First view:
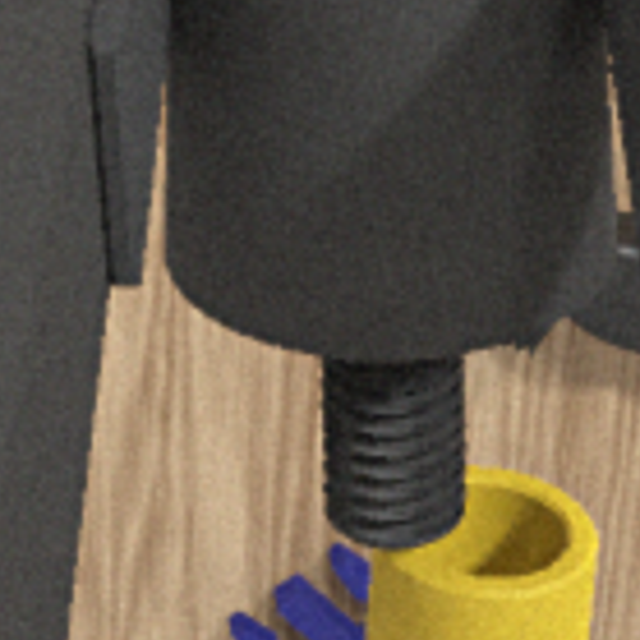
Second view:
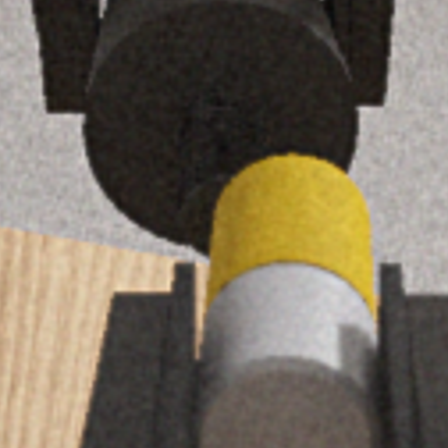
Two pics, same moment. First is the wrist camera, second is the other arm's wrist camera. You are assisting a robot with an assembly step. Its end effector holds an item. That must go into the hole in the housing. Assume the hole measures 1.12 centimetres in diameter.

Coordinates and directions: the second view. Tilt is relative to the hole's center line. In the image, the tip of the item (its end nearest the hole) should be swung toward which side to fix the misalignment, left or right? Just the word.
left

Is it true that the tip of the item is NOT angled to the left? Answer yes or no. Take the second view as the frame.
yes

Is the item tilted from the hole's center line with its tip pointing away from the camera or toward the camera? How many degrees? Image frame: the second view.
away, 1°

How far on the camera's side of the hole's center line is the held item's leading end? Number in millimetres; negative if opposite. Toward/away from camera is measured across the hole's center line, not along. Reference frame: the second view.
-0.5

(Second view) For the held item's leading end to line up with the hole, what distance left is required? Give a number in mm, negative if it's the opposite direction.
-6.2

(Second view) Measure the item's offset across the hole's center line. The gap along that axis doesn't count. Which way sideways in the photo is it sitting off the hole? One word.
left
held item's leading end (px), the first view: (395, 509)
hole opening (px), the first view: (486, 525)
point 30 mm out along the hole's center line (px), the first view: (521, 120)
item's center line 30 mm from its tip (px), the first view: (388, 108)
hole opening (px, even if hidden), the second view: (292, 224)
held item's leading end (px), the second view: (228, 221)
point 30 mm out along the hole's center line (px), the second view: (296, 103)
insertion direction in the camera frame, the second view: [-0.03, 0.45, -0.89]
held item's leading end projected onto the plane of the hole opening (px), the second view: (228, 225)
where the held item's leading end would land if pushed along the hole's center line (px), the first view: (394, 519)

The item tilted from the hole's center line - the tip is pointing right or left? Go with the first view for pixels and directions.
right

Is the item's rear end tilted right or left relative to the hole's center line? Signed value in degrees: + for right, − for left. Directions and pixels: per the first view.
-5
